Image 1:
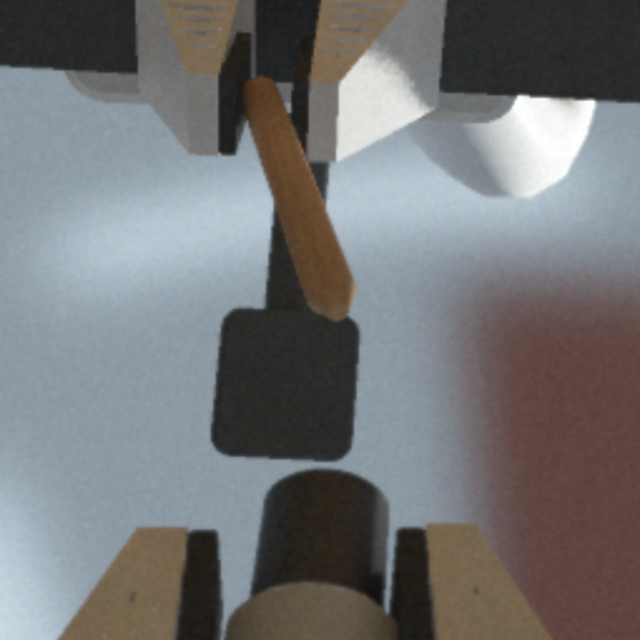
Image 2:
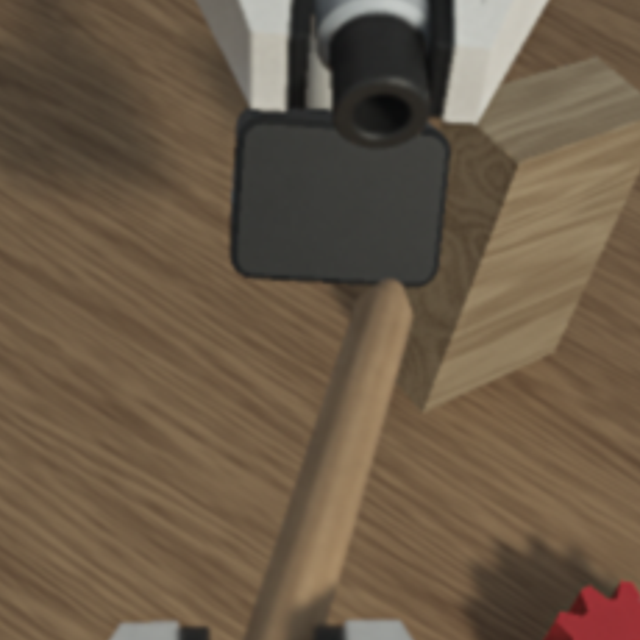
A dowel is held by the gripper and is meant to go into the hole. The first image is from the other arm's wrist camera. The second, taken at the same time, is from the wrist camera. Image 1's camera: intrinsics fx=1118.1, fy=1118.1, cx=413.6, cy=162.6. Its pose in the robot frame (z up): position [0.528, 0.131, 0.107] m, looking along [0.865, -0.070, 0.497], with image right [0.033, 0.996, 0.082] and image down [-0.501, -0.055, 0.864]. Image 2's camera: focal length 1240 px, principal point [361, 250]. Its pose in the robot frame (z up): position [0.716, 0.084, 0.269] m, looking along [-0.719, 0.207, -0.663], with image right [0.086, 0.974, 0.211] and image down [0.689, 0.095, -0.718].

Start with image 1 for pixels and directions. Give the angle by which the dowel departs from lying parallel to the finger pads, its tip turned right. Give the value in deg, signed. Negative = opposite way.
16
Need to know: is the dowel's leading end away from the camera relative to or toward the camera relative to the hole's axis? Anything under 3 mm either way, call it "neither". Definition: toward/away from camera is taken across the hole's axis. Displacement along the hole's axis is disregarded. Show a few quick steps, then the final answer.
Tip at [338, 311], hole at [327, 505]
Gap along the axis ≈ 26.3 mm
Pushed straight in, it lands at [316, 512]
Its miss has a component of 8.5 px away from the camera
Scale that way ≈ 6.64 px/mm
Offset = 8.5 / 6.64 = 1.3 mm
Answer: neither
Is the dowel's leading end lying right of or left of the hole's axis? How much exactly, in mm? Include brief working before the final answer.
Tip at [338, 311], hole at [327, 505]
Gap along the axis ≈ 26.3 mm
Pushed straight in, it lands at [316, 512]
Its miss has a component of 9.9 px left
Scale that way ≈ 10.86 px/mm
Offset = 9.9 / 10.86 = 0.9 mm
Answer: left, 0.9 mm
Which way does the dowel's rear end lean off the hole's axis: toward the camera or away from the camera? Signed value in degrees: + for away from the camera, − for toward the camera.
7
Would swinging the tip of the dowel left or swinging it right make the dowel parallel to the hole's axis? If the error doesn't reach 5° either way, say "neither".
left
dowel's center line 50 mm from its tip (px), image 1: [262, 103]
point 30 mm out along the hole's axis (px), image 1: [349, 281]
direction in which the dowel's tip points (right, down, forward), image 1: [0.28, 0.51, -0.82]
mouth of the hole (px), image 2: [381, 116]
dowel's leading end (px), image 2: [391, 287]
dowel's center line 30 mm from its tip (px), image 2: [316, 529]
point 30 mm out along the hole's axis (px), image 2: [402, 323]
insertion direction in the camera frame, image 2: [-0.06, -0.77, 0.64]
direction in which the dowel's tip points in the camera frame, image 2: [0.23, -0.67, 0.71]
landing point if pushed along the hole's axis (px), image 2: [374, 108]
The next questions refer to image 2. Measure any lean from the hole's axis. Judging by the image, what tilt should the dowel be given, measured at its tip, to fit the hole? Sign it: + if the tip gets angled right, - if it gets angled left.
-16°
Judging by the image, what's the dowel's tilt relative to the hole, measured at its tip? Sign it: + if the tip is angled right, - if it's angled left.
16°
